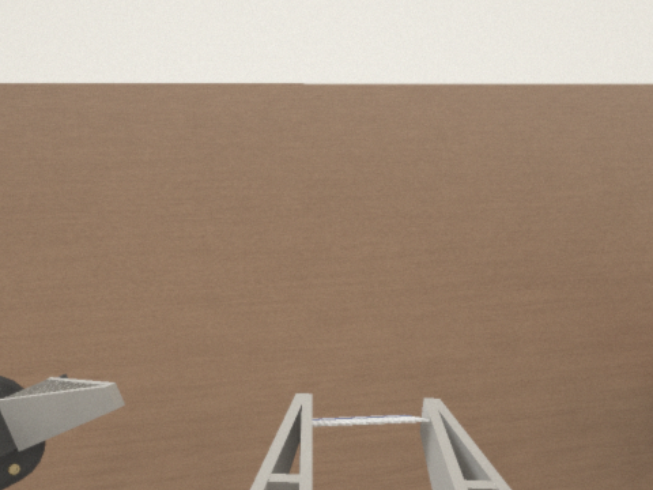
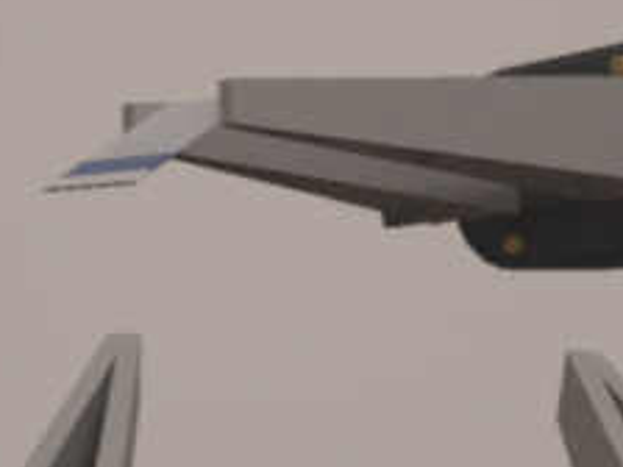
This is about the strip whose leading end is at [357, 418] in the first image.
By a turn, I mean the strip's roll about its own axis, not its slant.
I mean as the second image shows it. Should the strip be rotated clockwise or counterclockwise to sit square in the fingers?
counterclockwise
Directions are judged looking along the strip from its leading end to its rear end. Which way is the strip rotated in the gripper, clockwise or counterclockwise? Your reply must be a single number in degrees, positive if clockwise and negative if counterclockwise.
4
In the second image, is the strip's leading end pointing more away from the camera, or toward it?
toward
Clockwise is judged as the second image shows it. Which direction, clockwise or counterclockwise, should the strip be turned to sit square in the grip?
counterclockwise
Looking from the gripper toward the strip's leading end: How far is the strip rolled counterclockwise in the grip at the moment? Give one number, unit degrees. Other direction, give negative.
4
